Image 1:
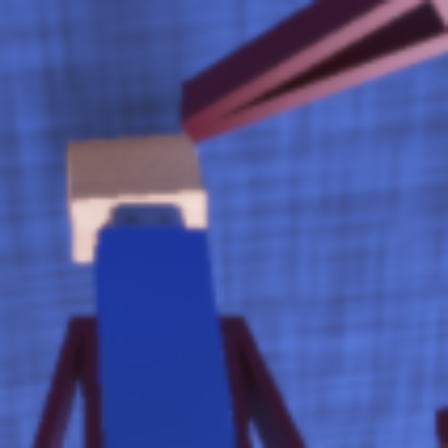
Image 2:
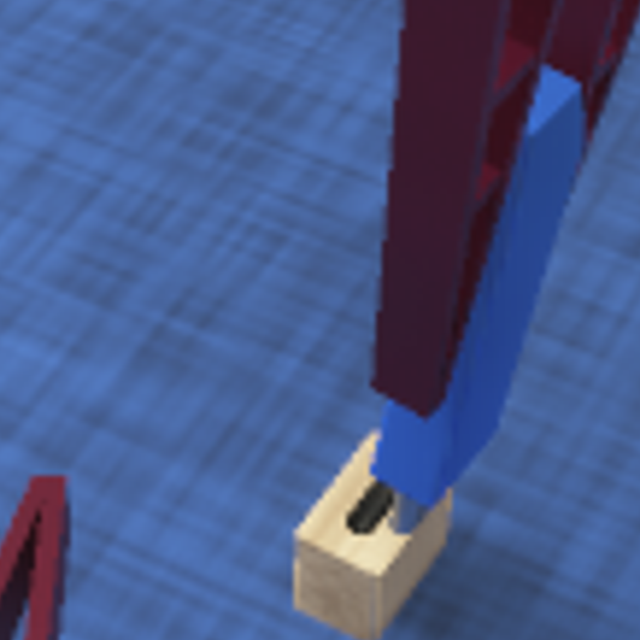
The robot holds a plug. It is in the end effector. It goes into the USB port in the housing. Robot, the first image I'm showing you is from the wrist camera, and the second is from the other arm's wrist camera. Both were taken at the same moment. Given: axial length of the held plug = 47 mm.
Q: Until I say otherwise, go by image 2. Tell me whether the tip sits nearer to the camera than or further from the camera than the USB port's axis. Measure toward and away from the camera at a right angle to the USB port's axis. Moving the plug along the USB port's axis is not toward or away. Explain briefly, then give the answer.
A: Image 2: tip at [418, 505], USB port at [377, 500]
Image 1: tip at [145, 212], USB port at [139, 227]
Let g be the gap along the axis, d the offset away from image 2's camera, and s the offset to the right in image 2
s ≈ 3.6 mm
In image 2 it looks -0.1 mm out along the axis: 0.63 g + 0.78 d - 0.01 s = -0.1
In image 1 it looks 0.9 mm across the axis (right is positive): -0.96 d - 0.29 s = 0.9
Solving: g = 2.4 mm, d = -2.0 mm
=> nearer
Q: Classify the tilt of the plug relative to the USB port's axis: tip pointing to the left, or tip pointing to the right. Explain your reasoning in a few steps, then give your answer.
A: Tip at [418, 505]
30 mm back along its center line: [486, 264]
If it were straight, that would be at [447, 264]
The difference has a component of 38.9 px to the right
At about 12.85 px/mm, that's 38.9 / 12.85 = 3.0 mm
Its tail end leans asin(3.0 / 30) = 6° that way, so its tip points to the left
=> left
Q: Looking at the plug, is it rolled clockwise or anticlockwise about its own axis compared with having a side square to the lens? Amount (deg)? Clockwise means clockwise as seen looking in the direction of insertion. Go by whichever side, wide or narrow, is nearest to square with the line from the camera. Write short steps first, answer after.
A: Across its tip, its midline runs from [406, 498] to [430, 512]
Square to the camera, that would run from [404, 501] to [431, 509]
So it's rolled about 19° clockwise
=> clockwise, 19°
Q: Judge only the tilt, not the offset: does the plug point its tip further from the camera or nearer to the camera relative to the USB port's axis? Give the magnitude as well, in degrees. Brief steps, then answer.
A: If it were straight, the plug would be seen about 39° from end-on
It's seen about 40° from end-on
Its tail end leans 40 - 39 = 1° further from the camera, so its tip points nearer to the camera
=> nearer, 1°
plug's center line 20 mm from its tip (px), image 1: [156, 327]
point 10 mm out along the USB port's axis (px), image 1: [149, 287]
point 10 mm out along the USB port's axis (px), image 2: [384, 427]
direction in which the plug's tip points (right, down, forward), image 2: [-0.12, 0.68, 0.73]
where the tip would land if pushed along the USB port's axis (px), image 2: [415, 523]
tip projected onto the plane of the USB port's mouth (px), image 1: [143, 197]
